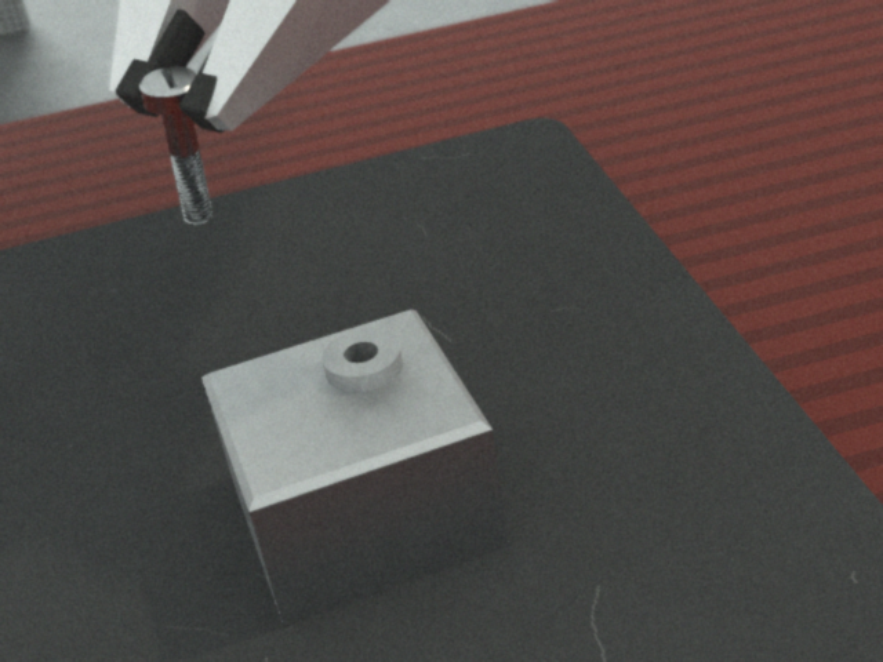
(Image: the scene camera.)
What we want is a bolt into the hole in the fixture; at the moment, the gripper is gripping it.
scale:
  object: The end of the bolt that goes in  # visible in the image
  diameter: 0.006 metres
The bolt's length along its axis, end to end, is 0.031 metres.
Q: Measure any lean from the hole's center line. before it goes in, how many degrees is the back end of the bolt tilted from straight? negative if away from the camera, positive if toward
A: +4°
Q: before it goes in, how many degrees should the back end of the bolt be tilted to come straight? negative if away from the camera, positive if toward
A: -4°
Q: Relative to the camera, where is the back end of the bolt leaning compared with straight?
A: Toward the camera
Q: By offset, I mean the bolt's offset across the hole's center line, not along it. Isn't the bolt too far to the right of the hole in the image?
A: No
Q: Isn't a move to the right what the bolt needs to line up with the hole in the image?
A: Yes
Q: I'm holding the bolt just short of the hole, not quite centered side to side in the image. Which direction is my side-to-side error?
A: Leftward.
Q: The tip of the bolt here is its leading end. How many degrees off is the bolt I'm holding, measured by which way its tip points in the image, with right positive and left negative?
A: -3°
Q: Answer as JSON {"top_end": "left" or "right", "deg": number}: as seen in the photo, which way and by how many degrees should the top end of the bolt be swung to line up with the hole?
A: {"top_end": "left", "deg": 3}
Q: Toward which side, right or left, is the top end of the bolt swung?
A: right
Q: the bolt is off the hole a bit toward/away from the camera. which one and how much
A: away, 19 mm
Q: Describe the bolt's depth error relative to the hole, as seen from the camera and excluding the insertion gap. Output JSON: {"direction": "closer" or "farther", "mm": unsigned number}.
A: {"direction": "farther", "mm": 19}
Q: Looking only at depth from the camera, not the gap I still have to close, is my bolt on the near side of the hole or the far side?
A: It's on the far side.
